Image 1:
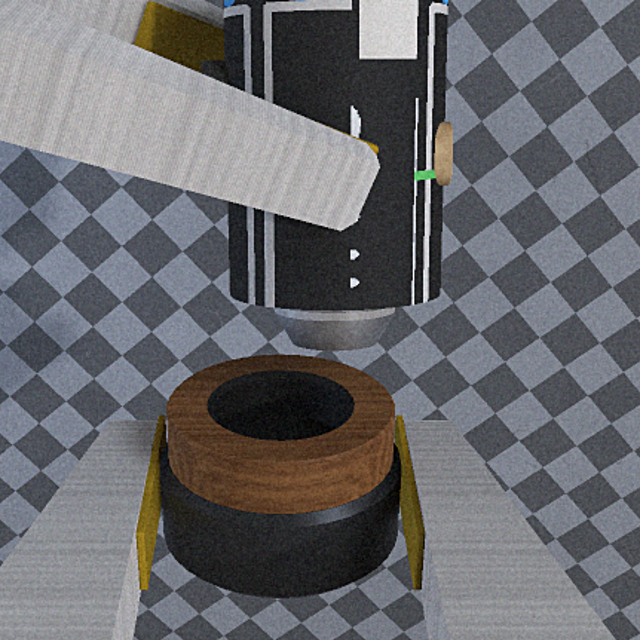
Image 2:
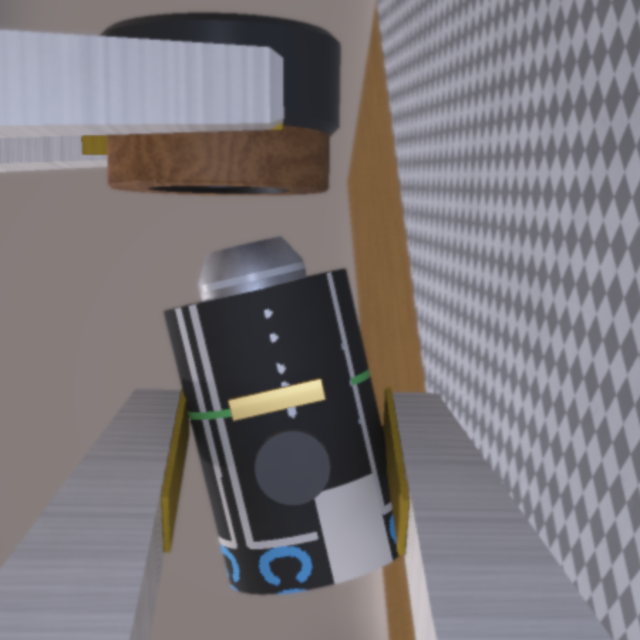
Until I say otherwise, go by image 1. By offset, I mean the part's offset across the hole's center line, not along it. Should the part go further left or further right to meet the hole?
left

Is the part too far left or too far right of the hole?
right

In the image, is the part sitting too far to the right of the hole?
Yes

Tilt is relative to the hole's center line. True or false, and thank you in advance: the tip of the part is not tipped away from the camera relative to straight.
True

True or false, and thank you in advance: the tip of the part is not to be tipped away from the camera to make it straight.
False

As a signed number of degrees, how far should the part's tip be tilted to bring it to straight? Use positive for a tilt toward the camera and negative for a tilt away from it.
-13.9°

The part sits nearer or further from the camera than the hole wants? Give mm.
Further, 4 mm.

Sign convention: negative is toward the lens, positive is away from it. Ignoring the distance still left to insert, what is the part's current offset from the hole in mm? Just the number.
4

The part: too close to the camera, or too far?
Too far
